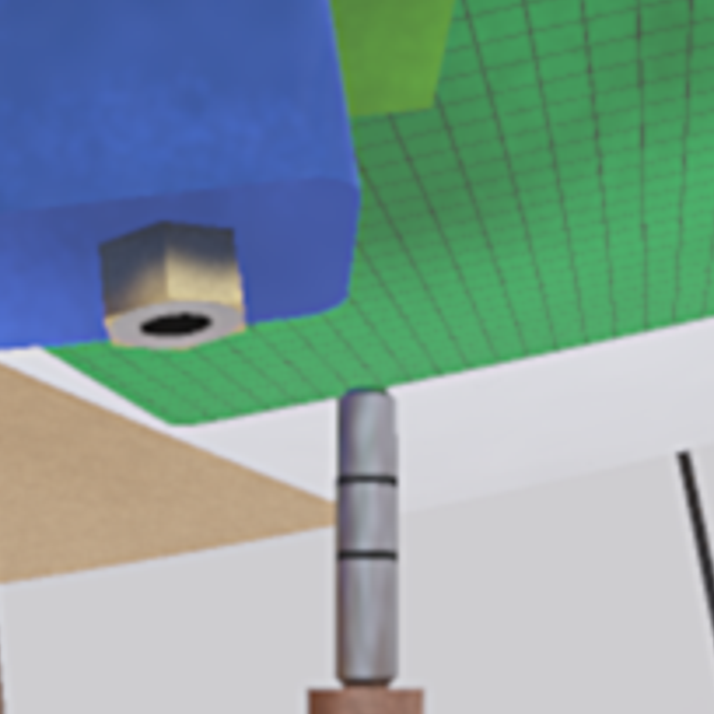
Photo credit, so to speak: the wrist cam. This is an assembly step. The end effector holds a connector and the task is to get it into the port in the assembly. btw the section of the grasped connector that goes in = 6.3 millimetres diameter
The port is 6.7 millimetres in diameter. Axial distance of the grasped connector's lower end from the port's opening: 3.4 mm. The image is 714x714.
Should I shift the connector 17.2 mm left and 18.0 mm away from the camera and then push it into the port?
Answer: Not yet. That move goes the wrong way. Swing the connector's rear end 9° right and 3° towards the camera, pivoting on its tip. Shift the connector 17.2 mm left and 18.0 mm towards the camera. Then slide it straight in.
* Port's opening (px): (176, 325)
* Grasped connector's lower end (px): (366, 391)
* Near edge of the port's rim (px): (171, 312)
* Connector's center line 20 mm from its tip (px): (366, 587)
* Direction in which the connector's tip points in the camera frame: [0.01, -0.94, 0.35]
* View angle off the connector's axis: 77°
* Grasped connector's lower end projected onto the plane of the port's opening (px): (362, 360)
